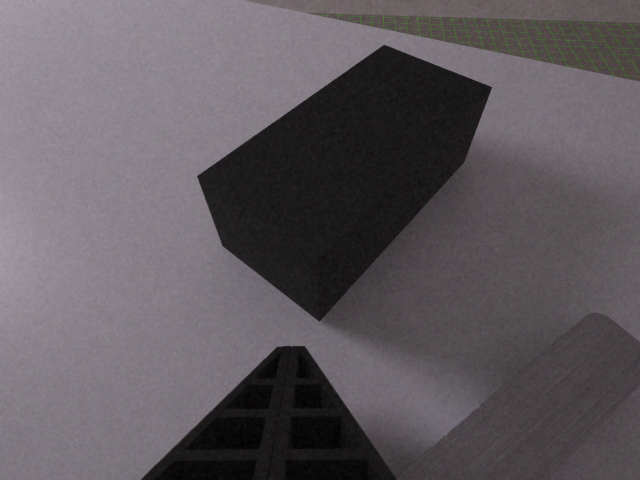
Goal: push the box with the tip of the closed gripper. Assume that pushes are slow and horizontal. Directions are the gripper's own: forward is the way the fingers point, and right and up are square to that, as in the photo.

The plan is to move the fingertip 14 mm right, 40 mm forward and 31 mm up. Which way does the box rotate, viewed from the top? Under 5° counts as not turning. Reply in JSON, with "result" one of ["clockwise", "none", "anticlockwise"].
{"result": "none"}

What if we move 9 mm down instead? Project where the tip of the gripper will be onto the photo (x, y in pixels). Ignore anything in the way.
[292, 390]

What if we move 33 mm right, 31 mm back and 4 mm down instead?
[423, 455]

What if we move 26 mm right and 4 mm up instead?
[375, 352]
